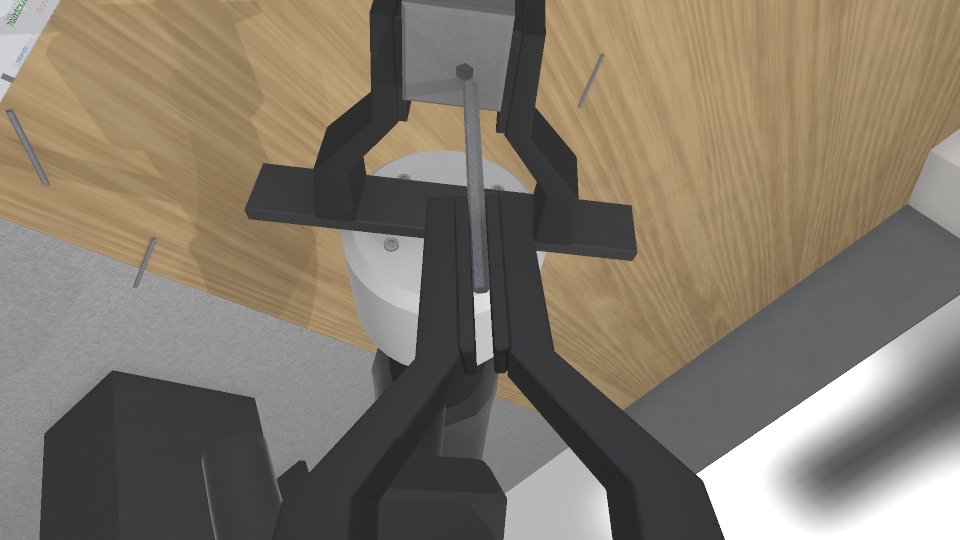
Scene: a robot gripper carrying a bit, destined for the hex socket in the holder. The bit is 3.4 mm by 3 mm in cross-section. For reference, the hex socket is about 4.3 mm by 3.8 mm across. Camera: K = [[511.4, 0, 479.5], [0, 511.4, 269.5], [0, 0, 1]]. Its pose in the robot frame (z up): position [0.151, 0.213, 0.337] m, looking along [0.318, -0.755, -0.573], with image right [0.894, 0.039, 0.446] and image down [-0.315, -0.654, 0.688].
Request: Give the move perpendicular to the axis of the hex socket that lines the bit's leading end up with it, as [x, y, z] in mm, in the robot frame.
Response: [-1.2, 2.7, -0.7]
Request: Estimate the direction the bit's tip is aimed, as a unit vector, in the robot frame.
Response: [0.38, 0.26, -0.89]
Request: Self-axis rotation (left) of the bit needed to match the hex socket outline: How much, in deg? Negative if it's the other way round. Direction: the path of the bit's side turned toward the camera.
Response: 12
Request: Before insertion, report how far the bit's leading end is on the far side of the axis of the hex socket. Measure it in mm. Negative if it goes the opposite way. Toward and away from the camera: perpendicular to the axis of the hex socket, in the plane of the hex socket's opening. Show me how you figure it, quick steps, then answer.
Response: Tip at [470, 84], hex socket at [464, 72]
Gap along the axis ≈ 0.5 mm
Pushed straight in, it lands at [470, 83]
Its miss has a component of 10.6 px away from the camera
Scale that way ≈ 4.22 px/mm
Offset = 10.6 / 4.22 = 2.5 mm
=> 2.5
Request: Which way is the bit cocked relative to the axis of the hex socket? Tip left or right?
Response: left
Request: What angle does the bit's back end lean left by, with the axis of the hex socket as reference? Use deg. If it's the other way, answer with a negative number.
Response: -8
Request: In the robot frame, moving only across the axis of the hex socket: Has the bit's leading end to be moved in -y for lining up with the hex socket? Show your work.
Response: Move right ≈ -1.6 mm, along [0.87, -0.10, 0.49]
Move away from the camera ≈ -2.5 mm, along [-0.09, -0.99, -0.04]
y: -1.6 × -0.1 + -2.5 × -0.99 = 2.6 mm
=> no
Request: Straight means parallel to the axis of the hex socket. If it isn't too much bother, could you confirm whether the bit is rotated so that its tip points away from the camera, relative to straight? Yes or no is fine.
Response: No
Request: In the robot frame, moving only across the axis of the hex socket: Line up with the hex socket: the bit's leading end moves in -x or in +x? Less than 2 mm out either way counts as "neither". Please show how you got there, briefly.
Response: Move right ≈ -1.6 mm, along [0.87, -0.10, 0.49]
Move away from the camera ≈ -2.5 mm, along [-0.09, -0.99, -0.04]
x: -1.6 × 0.87 + -2.5 × -0.09 = -1.2 mm
=> neither
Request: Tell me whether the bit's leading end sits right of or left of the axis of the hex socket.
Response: right
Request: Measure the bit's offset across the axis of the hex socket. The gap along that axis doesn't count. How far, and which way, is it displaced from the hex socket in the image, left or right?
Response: 1.6 mm right
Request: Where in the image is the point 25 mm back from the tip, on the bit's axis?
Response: [474, 176]
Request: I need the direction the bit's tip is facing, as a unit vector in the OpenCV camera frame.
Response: [-0.05, -0.90, 0.43]
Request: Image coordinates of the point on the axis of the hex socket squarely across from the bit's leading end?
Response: [464, 73]
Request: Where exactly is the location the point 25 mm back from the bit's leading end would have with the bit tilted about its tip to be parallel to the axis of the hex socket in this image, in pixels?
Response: [462, 150]
